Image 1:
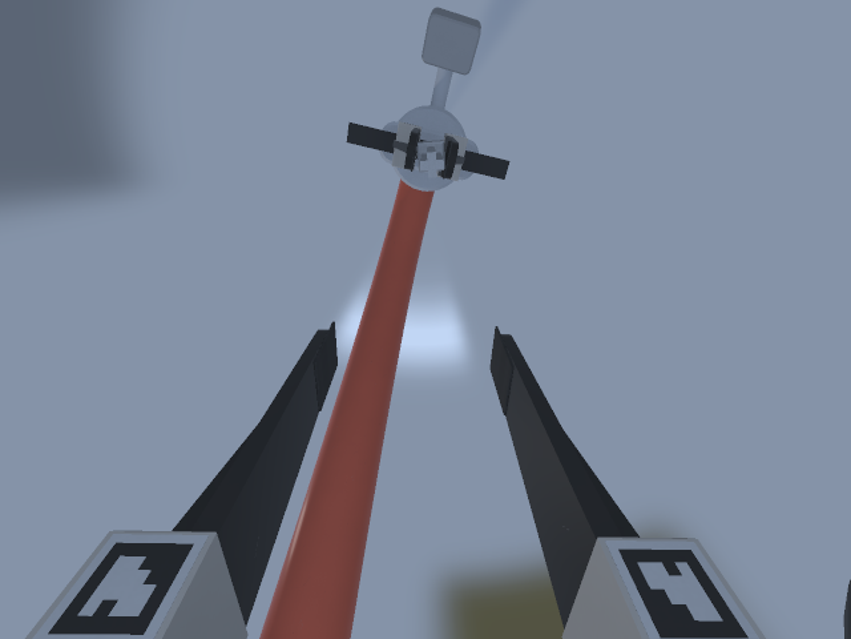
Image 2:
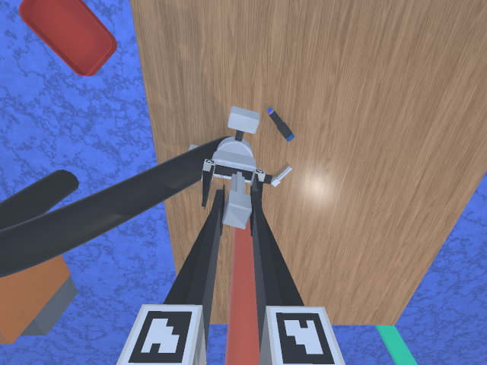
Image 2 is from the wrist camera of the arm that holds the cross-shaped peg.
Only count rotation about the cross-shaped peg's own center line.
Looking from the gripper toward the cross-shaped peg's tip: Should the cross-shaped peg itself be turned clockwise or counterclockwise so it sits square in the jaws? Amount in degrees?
counterclockwise, 16 deg

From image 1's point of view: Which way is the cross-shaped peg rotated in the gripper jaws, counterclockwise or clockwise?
counterclockwise

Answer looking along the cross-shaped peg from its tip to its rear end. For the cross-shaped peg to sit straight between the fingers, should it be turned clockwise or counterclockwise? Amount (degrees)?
clockwise, 16 deg
